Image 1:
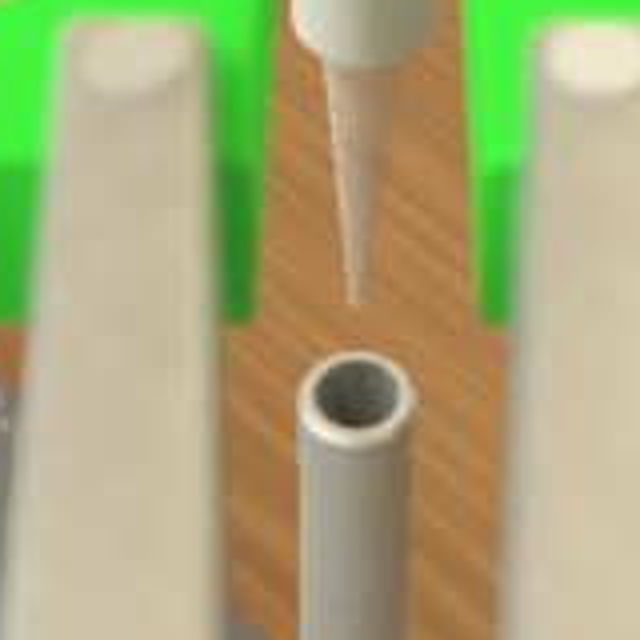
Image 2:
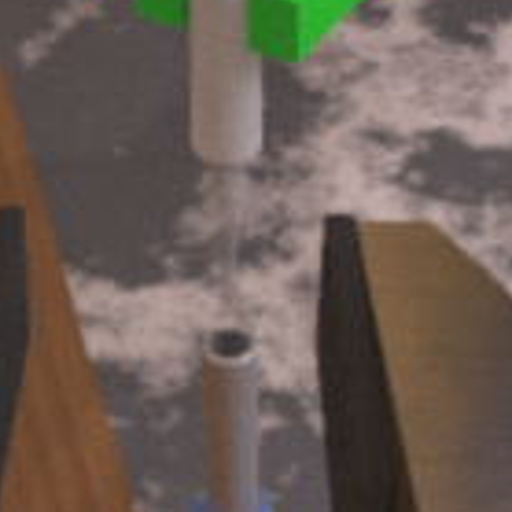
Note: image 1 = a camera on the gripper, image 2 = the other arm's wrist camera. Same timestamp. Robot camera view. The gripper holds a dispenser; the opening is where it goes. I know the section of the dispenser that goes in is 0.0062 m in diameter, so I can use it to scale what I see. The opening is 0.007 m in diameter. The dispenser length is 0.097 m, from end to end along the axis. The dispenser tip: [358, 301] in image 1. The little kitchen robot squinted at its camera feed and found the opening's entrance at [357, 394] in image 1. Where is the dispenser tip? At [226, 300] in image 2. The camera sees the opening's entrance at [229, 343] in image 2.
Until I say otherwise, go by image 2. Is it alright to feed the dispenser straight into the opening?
Not yet. Swing the dispenser's upper end 2° toward the viewer, pivoting on its bottom. Move the dispenser 0.6 mm away from the viewer. Then slide it straight in.
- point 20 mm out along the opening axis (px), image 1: [359, 216]
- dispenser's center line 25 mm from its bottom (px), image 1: [364, 68]
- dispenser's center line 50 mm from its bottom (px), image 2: [226, 24]
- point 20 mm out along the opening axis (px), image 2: [227, 250]
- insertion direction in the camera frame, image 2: [0.02, 0.68, 0.73]
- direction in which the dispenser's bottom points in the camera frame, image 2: [0.01, 0.71, 0.71]
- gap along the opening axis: 10.0 mm
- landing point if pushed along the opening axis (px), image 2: [227, 345]
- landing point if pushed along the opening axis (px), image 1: [357, 386]
